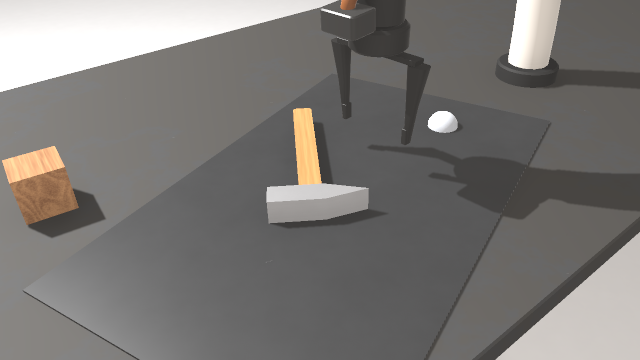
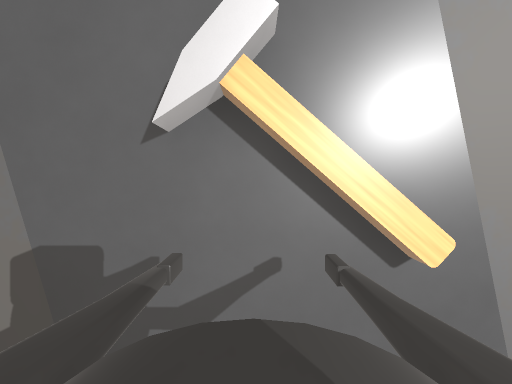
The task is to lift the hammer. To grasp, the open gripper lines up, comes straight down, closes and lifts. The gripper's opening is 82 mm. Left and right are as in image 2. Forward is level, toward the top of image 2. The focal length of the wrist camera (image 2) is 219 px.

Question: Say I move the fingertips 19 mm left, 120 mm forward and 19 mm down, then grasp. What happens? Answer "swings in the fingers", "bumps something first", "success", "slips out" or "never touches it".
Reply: success

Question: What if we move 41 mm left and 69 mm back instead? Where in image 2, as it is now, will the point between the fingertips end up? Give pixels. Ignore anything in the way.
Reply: [184, 377]

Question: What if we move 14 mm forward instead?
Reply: [253, 237]
